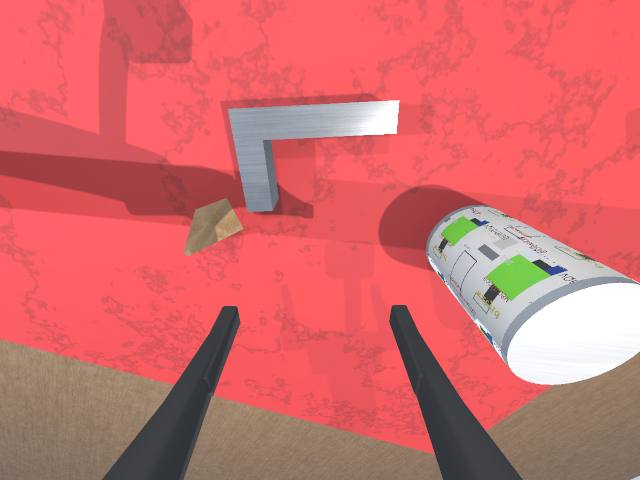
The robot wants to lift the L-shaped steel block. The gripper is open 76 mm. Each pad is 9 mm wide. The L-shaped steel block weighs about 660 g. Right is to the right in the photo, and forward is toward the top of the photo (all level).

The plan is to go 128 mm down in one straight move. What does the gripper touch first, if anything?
The table
